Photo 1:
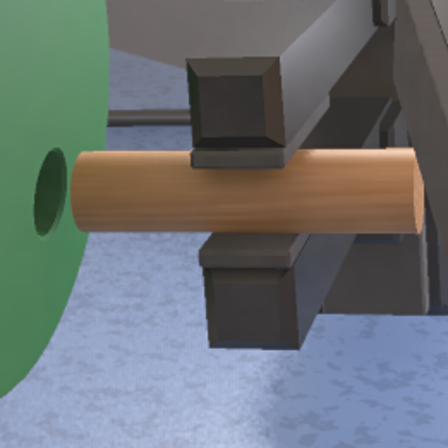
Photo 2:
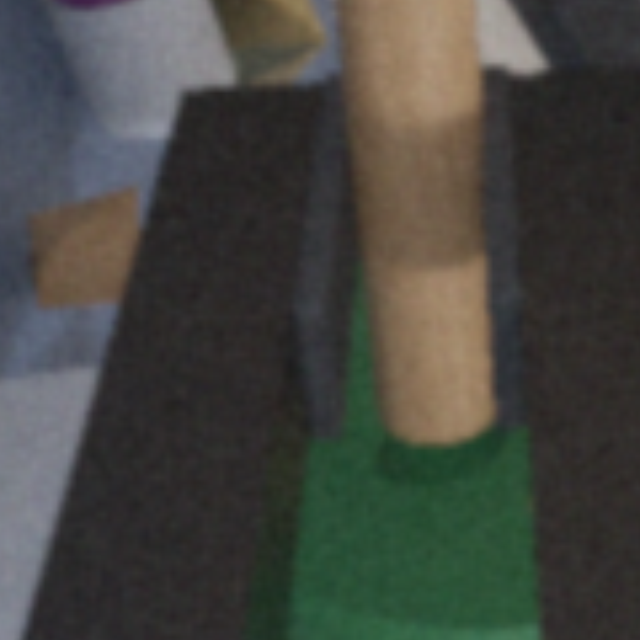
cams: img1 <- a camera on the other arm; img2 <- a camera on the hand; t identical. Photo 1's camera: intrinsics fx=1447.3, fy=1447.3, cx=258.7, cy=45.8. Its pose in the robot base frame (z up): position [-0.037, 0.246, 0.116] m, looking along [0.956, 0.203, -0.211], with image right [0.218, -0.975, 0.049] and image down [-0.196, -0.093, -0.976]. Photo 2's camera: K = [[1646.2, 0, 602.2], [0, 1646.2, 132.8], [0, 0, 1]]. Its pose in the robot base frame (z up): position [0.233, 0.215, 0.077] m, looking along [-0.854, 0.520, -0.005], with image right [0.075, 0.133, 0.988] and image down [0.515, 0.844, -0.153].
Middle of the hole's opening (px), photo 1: (50, 194)
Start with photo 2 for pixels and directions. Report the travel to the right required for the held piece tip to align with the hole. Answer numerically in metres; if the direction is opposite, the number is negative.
-0.0005
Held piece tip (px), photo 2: (438, 402)
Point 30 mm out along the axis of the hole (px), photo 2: (366, 136)
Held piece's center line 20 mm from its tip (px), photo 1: (240, 191)
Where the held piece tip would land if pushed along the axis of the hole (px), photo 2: (447, 440)
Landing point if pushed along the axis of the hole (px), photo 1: (52, 187)
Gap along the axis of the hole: 0.0042 m
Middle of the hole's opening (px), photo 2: (440, 436)
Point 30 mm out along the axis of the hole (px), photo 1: (285, 222)
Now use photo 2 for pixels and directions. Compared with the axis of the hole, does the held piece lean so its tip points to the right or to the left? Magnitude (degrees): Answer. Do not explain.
6.8° left
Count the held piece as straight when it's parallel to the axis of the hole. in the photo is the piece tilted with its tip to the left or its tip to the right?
left
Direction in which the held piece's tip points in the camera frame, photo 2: [0.01, 0.86, 0.51]
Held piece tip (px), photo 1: (84, 191)
